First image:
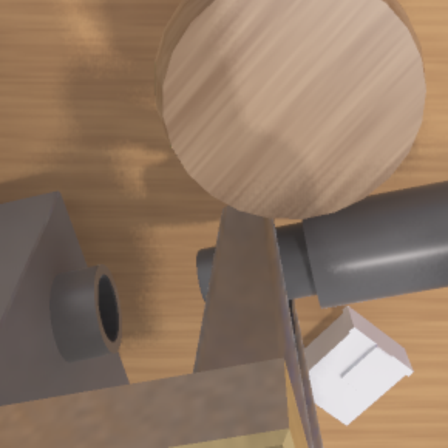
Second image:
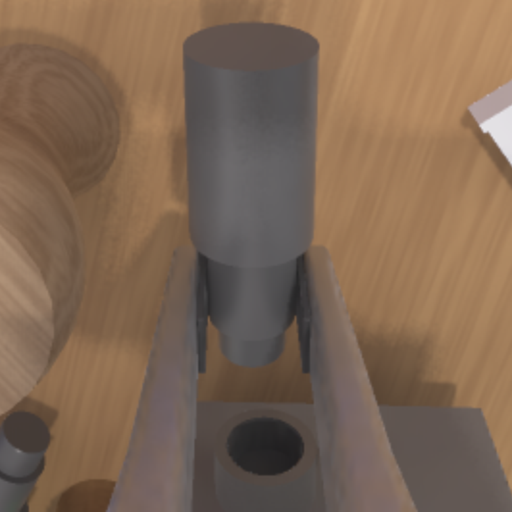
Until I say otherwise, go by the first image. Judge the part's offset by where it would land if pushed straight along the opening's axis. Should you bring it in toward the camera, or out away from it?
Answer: Out away from it
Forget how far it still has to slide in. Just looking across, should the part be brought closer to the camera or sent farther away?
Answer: farther away
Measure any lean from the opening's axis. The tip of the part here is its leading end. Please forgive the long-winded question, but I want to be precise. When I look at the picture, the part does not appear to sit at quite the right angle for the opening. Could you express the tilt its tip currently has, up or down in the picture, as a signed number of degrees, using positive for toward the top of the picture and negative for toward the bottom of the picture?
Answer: +2°
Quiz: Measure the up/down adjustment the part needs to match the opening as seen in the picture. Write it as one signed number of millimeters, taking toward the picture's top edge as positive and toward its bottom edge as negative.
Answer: -1.9 mm
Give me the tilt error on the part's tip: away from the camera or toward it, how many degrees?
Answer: Away from the camera, 3°
